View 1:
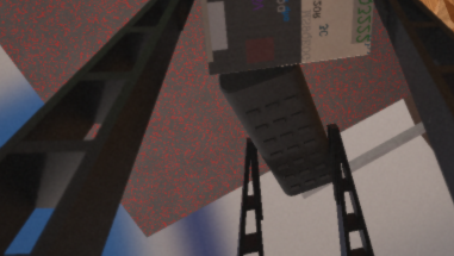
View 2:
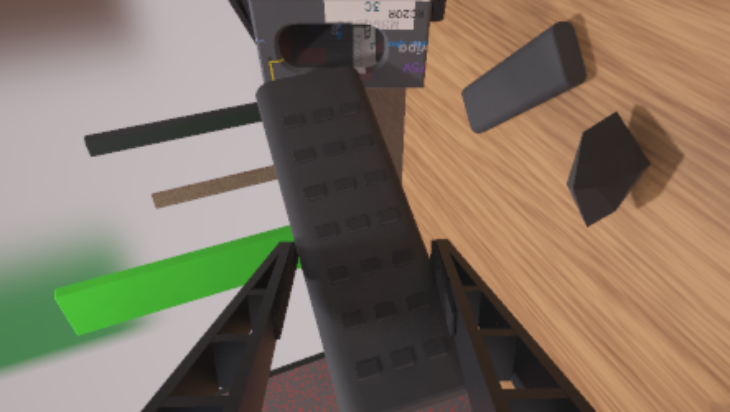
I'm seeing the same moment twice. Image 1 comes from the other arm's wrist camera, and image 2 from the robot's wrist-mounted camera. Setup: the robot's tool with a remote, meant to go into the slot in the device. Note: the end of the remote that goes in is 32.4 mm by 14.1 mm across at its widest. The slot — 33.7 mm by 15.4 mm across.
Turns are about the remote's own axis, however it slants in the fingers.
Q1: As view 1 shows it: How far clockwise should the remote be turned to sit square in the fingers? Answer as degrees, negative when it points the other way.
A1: 2
